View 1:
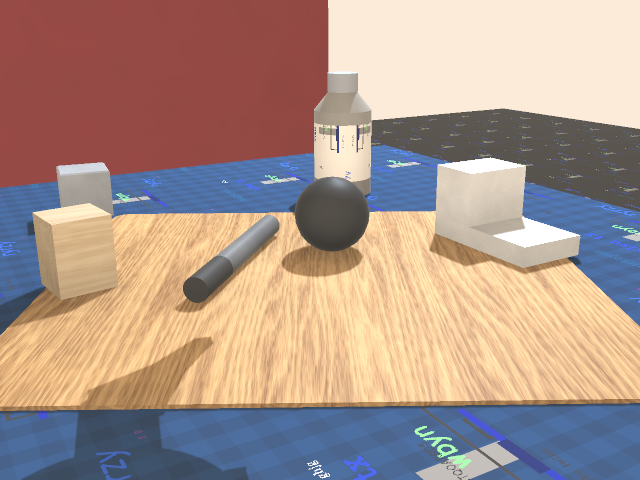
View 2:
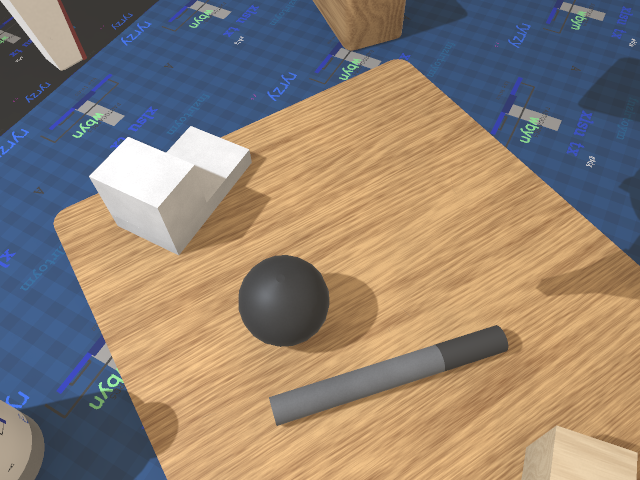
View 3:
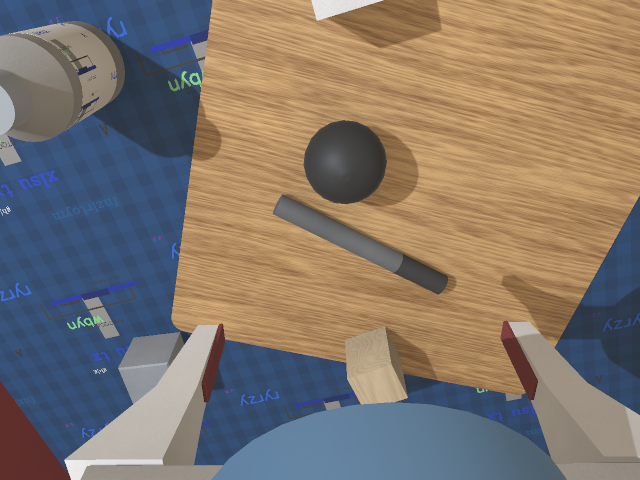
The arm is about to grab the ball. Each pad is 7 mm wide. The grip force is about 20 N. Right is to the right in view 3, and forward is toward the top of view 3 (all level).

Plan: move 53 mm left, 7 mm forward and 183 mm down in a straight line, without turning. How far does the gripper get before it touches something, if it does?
About 179 mm
